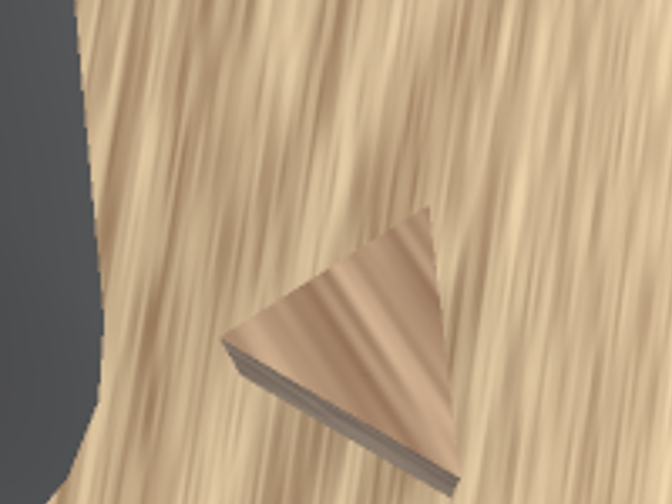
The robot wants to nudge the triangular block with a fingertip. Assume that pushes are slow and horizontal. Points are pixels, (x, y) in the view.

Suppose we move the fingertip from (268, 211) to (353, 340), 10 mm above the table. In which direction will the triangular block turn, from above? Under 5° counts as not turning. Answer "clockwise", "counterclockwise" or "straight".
straight
